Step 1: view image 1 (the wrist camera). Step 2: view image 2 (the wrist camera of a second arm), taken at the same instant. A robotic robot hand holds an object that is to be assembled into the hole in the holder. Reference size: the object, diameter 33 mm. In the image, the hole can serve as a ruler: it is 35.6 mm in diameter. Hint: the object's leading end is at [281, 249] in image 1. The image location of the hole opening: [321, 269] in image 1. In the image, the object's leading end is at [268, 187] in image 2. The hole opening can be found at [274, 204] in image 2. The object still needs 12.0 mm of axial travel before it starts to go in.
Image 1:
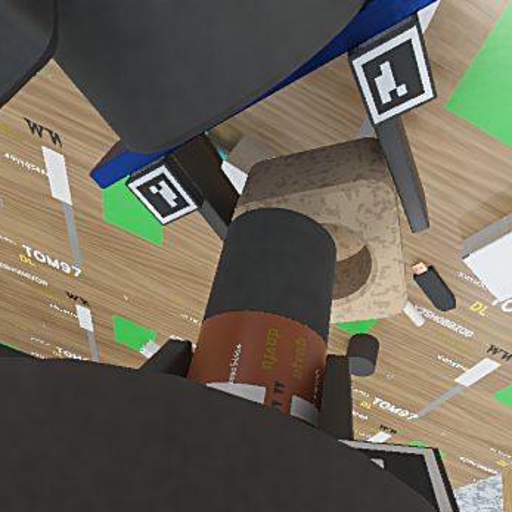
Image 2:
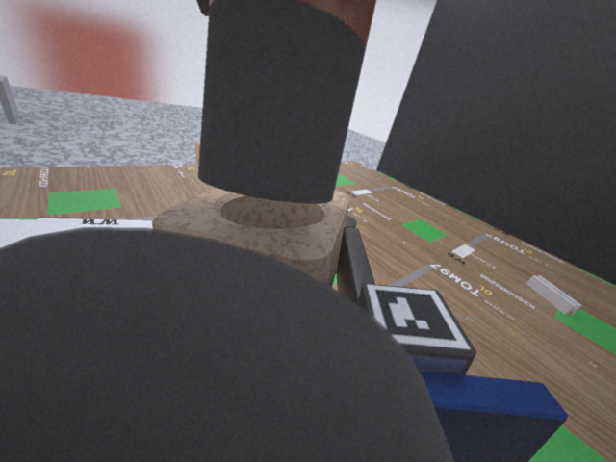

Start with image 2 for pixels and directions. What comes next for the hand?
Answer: Tilt the object's tail end 7 deg left and 8 deg closer to the camera, pivoting on its tip. Shift the object 2 mm right and 21 mm farther from the camera. Then push it straight in.
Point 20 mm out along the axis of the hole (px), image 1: [316, 311]
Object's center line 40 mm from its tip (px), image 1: [259, 371]
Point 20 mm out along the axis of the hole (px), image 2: [275, 144]
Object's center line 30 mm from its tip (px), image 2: [288, 52]
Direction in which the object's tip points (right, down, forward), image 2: [-0.19, 0.94, 0.28]
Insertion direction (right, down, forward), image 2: [-0.08, 0.90, 0.42]
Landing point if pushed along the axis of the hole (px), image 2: [267, 230]
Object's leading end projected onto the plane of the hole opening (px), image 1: [287, 224]
